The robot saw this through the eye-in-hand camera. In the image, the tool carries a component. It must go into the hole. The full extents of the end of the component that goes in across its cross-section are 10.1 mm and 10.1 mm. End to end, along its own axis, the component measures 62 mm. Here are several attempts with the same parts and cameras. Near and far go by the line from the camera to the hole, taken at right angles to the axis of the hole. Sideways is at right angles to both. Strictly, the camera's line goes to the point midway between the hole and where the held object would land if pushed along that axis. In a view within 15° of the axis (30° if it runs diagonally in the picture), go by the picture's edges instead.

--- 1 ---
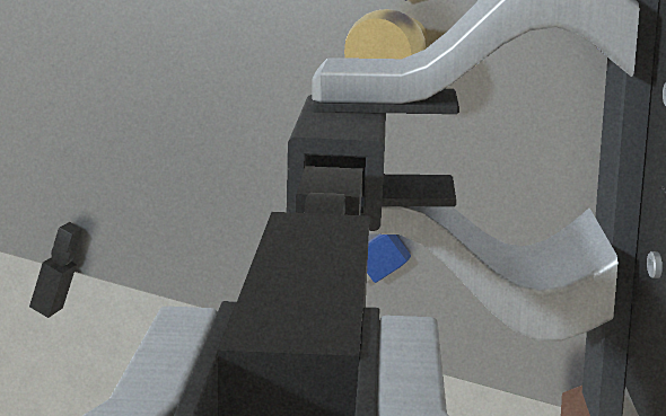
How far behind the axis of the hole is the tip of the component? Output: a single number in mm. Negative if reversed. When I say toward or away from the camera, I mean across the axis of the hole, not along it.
0.0
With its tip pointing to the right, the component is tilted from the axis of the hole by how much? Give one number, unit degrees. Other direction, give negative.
0
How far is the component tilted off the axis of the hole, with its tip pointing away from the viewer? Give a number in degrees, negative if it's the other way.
0
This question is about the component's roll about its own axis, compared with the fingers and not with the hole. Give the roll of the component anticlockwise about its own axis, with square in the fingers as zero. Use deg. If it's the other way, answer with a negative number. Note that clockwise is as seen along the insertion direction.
0
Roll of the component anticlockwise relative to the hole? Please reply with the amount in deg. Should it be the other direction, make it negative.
0
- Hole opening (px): [334, 184]
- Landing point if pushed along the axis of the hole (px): [334, 184]
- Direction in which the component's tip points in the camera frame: [-0.01, -0.23, 0.97]

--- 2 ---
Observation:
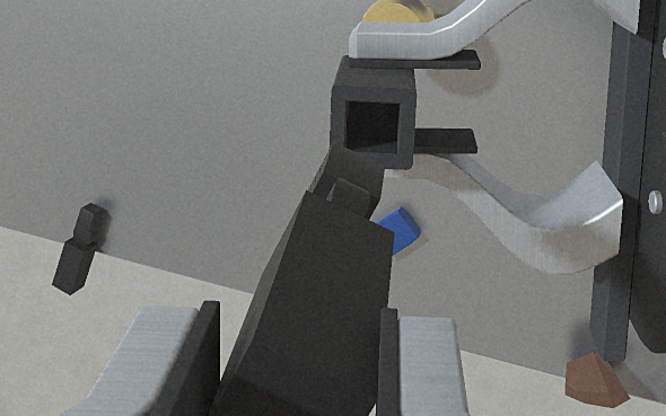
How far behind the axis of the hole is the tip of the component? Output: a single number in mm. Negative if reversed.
2.0
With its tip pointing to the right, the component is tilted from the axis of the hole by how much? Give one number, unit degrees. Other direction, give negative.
2
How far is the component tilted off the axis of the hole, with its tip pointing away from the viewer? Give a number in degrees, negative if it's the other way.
-4
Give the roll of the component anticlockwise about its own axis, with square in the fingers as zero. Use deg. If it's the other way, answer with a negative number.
-24
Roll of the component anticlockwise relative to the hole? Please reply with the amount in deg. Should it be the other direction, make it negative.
-24
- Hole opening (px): [372, 128]
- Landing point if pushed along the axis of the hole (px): [353, 135]
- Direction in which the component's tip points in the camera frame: [0.03, -0.29, 0.96]

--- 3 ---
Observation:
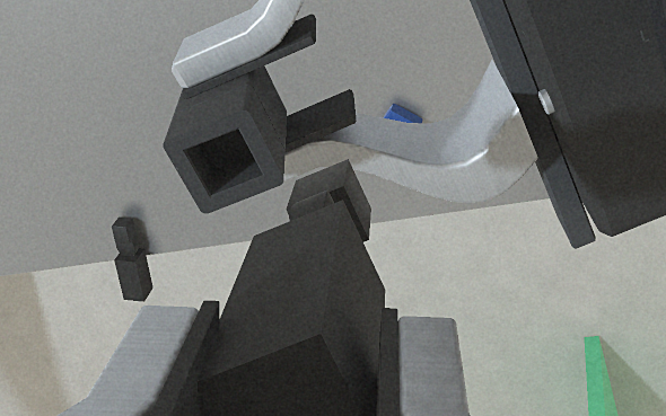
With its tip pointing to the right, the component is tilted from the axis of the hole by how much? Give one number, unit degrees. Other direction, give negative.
7
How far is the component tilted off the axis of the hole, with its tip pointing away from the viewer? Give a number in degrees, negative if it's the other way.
9
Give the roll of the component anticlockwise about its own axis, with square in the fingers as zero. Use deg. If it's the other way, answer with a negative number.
26
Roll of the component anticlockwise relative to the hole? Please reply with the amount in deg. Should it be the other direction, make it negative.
2
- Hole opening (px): [224, 163]
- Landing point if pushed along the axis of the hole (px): [331, 158]
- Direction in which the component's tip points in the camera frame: [-0.01, -0.23, 0.97]

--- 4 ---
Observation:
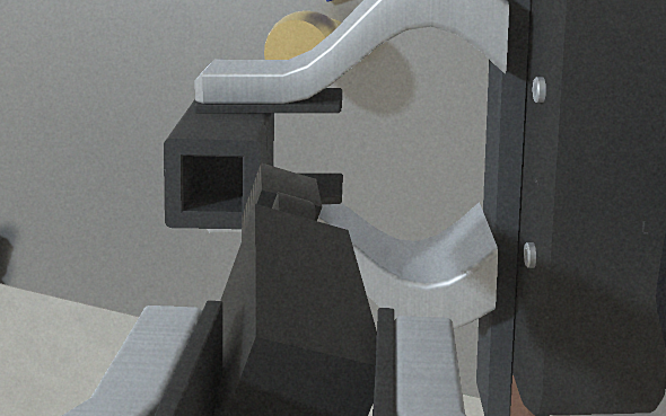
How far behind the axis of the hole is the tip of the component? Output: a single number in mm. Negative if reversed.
-4.6
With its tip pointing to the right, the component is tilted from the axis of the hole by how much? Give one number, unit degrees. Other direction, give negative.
-6
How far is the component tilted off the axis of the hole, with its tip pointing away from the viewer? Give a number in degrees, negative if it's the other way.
2
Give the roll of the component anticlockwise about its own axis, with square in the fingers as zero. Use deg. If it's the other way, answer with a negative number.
-18
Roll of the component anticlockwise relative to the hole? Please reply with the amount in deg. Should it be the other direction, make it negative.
-18
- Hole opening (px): [212, 184]
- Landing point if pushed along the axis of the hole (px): [282, 180]
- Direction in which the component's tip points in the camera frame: [-0.18, -0.23, 0.96]

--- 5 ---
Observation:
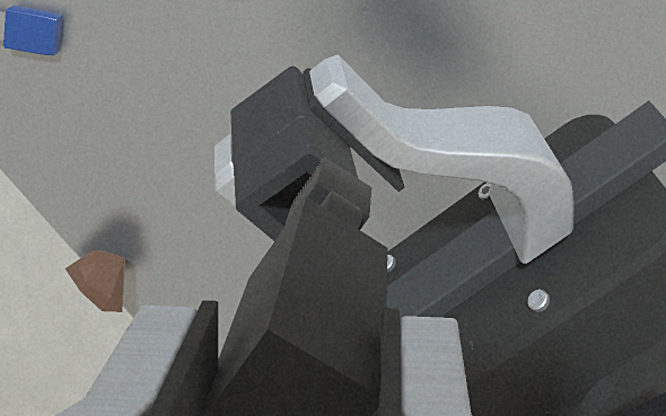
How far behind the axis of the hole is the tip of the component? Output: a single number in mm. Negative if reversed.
-3.7
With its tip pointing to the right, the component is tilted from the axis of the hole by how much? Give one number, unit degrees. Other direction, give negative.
9
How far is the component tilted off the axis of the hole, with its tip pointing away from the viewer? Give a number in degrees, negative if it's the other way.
19
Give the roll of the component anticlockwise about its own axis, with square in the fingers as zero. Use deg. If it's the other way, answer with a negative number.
-32
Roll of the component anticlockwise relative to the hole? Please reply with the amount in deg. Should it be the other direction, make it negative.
19
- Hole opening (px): [302, 206]
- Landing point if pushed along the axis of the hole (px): [330, 184]
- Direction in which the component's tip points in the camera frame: [-0.01, -0.23, 0.97]

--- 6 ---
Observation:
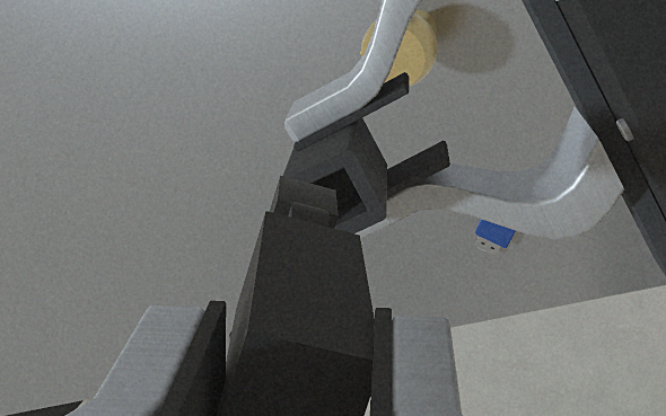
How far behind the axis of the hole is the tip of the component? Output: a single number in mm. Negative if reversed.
-7.7
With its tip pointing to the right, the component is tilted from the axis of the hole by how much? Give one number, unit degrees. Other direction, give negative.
-5
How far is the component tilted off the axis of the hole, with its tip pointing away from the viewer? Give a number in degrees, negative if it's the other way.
5
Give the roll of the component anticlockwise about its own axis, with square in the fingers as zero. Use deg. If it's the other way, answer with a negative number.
-15
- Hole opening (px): [333, 200]
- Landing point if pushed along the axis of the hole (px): [313, 161]
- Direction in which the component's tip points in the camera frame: [-0.12, -0.18, 0.98]

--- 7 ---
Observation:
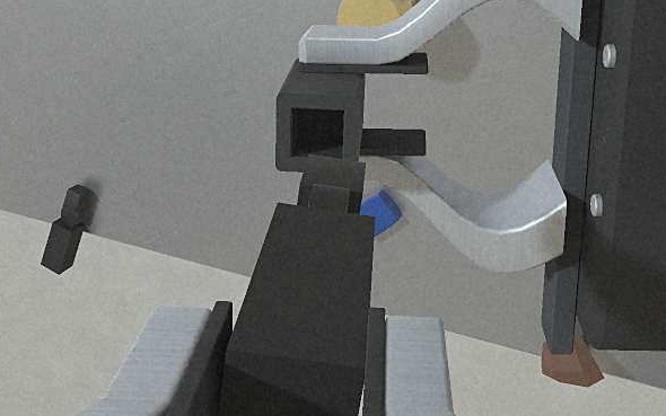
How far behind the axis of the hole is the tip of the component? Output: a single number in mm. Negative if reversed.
-1.8
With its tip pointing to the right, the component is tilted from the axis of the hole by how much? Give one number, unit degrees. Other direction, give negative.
0
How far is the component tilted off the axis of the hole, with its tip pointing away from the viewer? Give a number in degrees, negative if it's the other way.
0
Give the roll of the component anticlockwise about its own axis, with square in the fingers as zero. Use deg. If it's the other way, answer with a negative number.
-6
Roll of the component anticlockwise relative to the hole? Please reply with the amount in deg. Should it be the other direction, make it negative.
-6
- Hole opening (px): [317, 134]
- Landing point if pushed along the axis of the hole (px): [343, 132]
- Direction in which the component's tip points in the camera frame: [-0.01, -0.27, 0.96]

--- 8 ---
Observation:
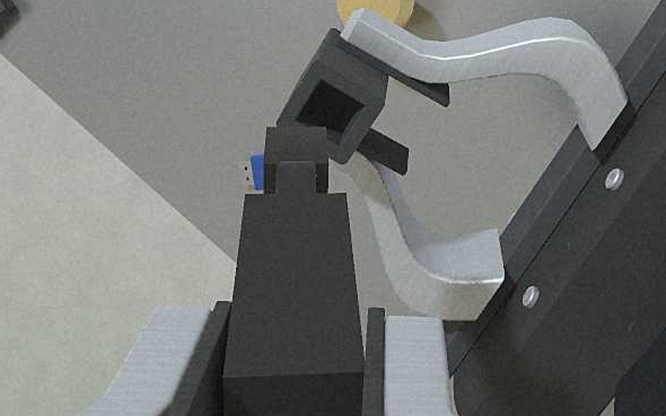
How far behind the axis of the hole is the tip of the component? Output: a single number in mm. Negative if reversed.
-2.1
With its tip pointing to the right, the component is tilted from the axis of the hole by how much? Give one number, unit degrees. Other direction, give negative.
-10
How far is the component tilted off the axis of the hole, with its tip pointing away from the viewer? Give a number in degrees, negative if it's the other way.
-2
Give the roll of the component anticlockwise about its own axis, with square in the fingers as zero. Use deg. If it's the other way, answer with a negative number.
0
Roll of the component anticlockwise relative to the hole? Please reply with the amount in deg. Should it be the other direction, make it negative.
29
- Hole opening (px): [330, 113]
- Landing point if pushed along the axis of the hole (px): [318, 99]
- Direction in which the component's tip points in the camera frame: [-0.12, -0.38, 0.92]
